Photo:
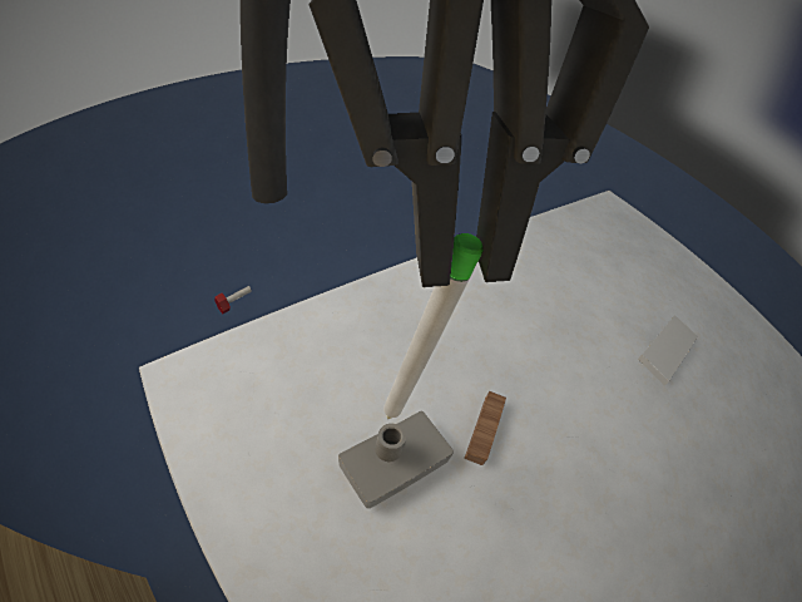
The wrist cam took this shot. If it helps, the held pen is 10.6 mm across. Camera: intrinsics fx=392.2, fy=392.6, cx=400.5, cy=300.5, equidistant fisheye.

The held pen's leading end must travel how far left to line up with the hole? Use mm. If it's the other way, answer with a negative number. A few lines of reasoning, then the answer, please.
Lower end at (388, 418), hole at (392, 435)
Gap along the axis ≈ 26.0 mm
Pushed straight in, it lands at (384, 436)
Its miss has a component of 7.6 px left
Scale that way ≈ 1.51 px/mm
Offset = 7.6 / 1.51 = 5.0 mm
Answer: -5.0
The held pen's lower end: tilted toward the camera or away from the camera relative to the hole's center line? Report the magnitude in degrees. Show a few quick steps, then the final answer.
If it were straight, the held pen would be seen about 28° from end-on
It's seen about 27° from end-on
Its upper end leans 28 - 27 = 1° toward the camera, so its lower end points away from the camera
Answer: away, 1°
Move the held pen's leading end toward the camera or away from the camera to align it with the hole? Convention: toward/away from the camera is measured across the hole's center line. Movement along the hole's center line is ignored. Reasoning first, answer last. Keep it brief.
Lower end at (388, 418), hole at (392, 435)
Gap along the axis ≈ 26.0 mm
Pushed straight in, it lands at (384, 436)
Its miss has a component of 2.3 px toward the camera
Scale that way ≈ 1.34 px/mm
Offset = 2.3 / 1.34 = 1.7 mm
Answer: away
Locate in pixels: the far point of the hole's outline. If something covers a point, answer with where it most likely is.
(394, 427)
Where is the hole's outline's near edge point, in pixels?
(390, 443)
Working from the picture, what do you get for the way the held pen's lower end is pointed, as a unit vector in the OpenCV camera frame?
[-0.22, 0.65, 0.73]
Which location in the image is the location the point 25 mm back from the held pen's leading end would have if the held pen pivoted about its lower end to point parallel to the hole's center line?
(392, 398)
